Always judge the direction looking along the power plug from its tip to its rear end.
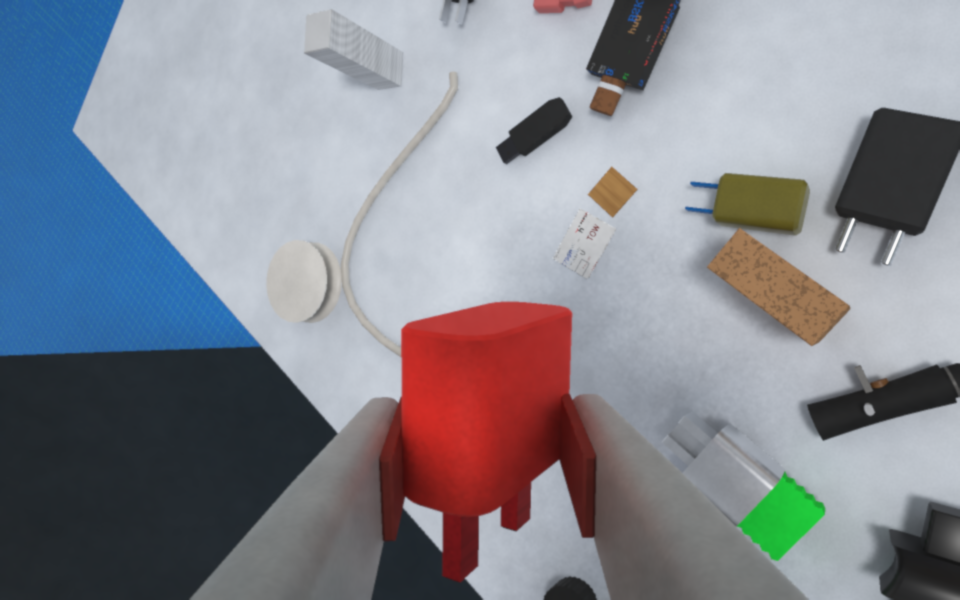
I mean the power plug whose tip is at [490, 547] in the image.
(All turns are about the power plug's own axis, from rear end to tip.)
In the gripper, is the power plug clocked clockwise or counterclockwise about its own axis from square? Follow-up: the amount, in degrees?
Counterclockwise, 31°
